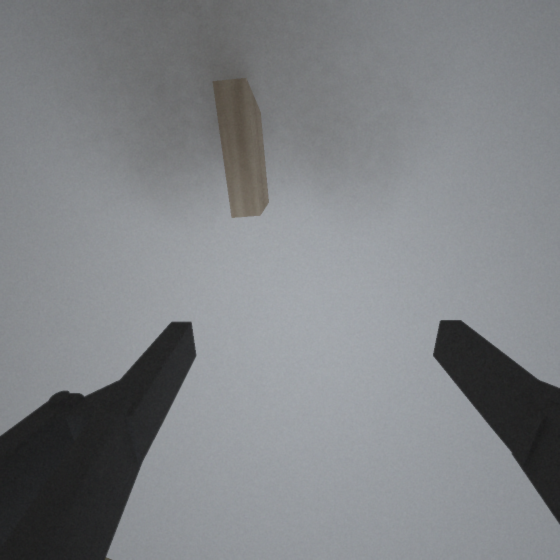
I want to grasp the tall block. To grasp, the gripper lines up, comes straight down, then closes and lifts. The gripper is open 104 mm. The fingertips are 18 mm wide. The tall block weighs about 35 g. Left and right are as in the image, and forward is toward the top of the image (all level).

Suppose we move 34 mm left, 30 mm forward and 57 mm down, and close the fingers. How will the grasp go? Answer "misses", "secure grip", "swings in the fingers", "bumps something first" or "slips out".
misses
